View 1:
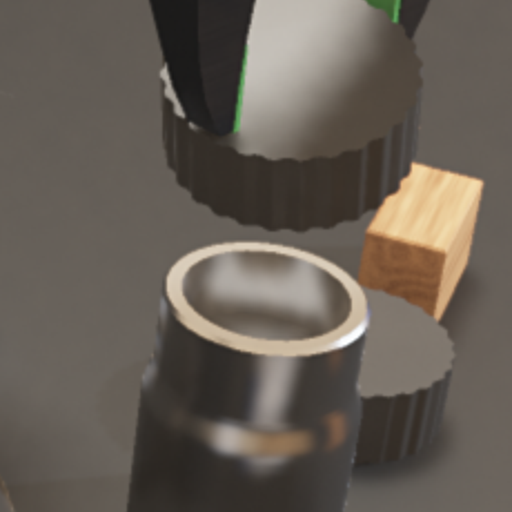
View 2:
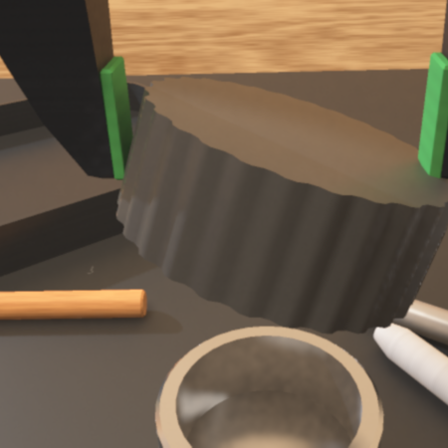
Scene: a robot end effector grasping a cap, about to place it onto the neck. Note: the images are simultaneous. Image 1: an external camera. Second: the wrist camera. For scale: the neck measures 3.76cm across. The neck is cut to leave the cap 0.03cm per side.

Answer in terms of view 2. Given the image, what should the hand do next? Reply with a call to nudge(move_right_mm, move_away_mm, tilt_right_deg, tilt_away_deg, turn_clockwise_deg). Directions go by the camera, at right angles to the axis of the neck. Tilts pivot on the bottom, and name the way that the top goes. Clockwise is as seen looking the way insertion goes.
nudge(0.0, 0.0, -18, -6, 0)
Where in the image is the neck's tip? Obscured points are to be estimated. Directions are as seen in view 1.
(266, 293)
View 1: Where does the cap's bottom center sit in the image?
(289, 140)
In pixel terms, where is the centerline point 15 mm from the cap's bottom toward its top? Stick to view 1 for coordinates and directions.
(291, 75)
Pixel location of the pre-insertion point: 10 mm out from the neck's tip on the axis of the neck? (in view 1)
(273, 245)
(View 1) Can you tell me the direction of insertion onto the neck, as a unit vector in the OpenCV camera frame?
[-0.11, 0.88, 0.46]
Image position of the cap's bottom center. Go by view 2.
(267, 237)
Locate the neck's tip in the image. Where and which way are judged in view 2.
(268, 397)
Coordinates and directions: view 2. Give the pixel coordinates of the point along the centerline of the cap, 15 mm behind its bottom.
(300, 141)
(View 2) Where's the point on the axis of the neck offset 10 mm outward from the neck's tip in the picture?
(267, 351)
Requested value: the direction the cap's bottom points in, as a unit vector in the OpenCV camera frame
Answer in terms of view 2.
[-0.28, 0.90, 0.33]
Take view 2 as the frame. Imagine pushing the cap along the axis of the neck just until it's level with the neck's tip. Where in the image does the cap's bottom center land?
(268, 397)
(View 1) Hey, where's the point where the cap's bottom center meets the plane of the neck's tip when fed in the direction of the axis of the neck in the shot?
(266, 293)
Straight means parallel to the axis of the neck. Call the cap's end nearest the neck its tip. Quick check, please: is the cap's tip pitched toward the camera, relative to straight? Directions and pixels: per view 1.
No
